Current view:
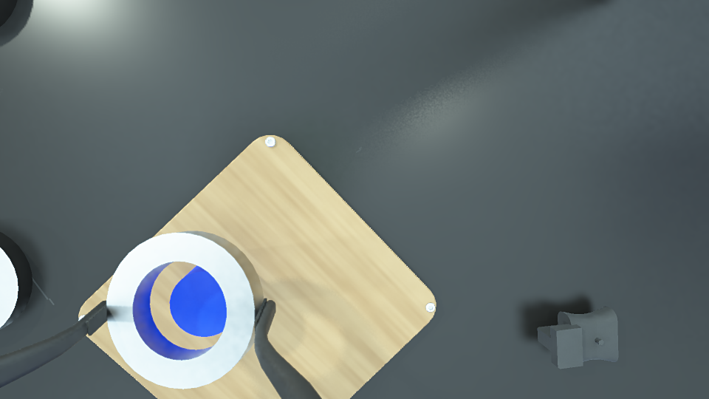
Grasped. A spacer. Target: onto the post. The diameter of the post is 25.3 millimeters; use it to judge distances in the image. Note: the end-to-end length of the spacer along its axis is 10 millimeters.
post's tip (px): [204, 304]
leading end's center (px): [193, 303]
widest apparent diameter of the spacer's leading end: 146 px
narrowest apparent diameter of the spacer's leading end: 137 px
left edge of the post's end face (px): [169, 305]
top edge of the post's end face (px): [203, 271]
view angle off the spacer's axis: 29°
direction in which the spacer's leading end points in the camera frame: [0.10, 0.00, 0.99]
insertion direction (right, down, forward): [-0.10, -0.09, 0.99]
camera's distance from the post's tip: 17.8 cm
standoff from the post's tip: 14 mm
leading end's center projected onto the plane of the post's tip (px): [203, 291]
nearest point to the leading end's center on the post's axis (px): [194, 317]

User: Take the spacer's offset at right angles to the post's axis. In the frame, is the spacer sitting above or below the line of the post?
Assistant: Above

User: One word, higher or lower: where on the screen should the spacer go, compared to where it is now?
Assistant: lower

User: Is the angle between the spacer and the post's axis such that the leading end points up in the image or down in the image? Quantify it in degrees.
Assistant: down, 5°

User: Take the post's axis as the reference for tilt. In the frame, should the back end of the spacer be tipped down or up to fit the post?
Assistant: down
